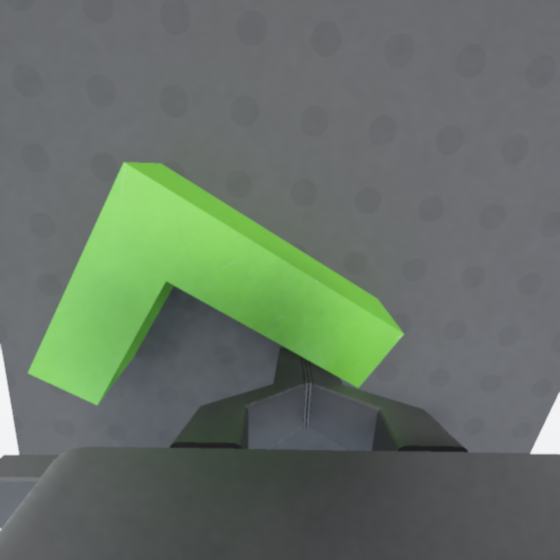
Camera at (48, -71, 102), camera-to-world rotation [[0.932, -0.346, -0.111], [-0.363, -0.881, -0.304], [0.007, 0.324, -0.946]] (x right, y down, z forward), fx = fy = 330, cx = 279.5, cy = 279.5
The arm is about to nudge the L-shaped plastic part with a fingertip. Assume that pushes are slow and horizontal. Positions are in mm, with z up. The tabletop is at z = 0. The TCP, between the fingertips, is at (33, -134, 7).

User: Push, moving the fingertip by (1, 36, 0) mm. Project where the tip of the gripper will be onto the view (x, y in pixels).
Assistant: (265, 272)

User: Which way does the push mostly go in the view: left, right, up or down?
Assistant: up

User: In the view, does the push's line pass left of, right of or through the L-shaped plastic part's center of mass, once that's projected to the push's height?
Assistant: Right of it

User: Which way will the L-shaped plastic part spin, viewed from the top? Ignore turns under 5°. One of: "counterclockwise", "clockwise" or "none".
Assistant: counterclockwise

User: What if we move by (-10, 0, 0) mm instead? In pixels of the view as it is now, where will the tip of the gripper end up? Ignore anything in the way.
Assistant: (274, 377)

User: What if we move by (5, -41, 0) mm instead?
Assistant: (352, 451)

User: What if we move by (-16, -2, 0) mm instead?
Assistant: (261, 387)
